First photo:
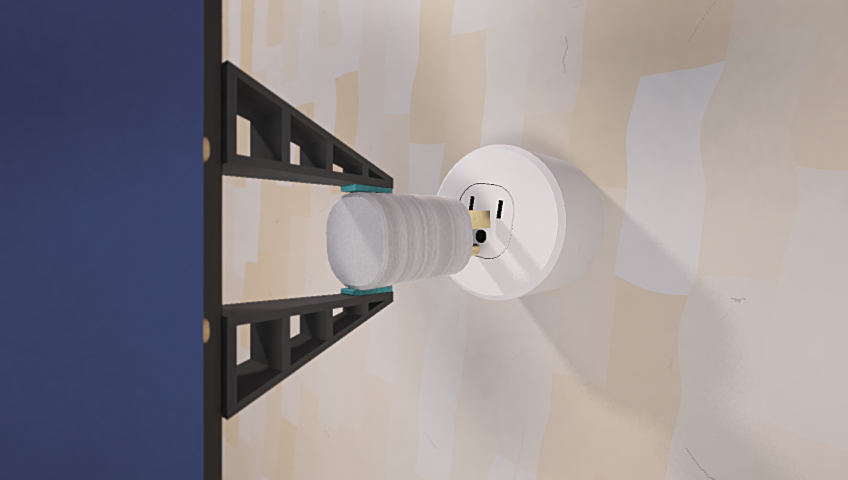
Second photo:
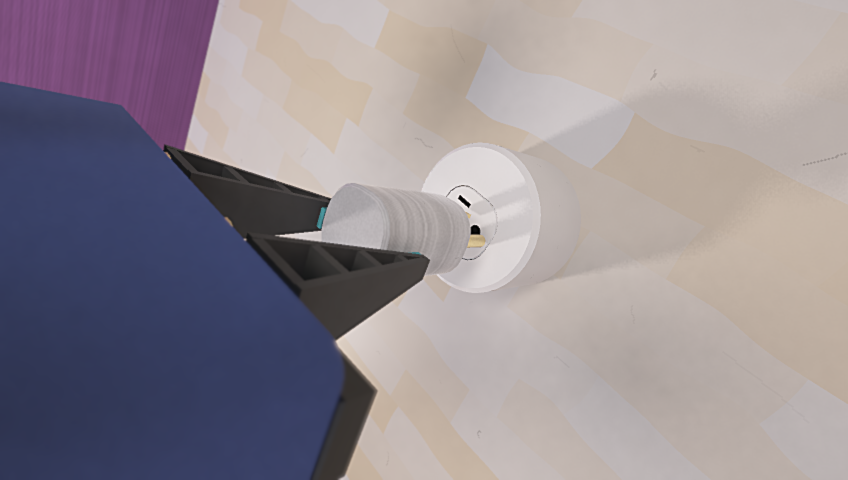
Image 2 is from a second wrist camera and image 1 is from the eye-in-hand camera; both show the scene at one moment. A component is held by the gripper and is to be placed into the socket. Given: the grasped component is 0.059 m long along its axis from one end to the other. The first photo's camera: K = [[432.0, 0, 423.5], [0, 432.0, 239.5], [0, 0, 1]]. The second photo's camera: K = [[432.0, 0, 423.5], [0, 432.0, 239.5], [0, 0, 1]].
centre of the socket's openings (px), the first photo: [483, 220]
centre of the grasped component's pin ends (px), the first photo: [474, 233]
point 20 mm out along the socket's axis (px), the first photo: [449, 219]
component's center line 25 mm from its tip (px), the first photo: [432, 236]
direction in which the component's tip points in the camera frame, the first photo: [0.66, -0.05, 0.75]
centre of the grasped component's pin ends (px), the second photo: [468, 233]
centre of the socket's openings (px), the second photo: [464, 222]
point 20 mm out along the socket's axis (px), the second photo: [431, 220]
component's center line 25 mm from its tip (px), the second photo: [427, 233]
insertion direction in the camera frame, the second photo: [0.66, 0.00, 0.75]
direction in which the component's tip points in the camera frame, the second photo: [0.63, 0.00, 0.77]
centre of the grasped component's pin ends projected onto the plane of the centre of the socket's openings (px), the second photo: [471, 233]
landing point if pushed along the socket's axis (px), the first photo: [477, 233]

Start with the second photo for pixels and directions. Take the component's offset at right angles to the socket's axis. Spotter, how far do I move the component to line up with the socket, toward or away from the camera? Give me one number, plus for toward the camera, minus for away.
-3.3 mm

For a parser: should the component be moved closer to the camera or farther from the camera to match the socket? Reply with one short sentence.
It should be moved farther from the camera.

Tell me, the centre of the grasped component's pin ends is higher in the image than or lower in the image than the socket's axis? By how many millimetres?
4.3 mm lower

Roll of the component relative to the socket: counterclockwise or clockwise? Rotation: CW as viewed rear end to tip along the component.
counterclockwise

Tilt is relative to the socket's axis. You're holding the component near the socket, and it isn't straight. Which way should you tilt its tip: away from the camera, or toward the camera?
toward

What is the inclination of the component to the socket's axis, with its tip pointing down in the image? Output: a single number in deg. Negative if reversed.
0
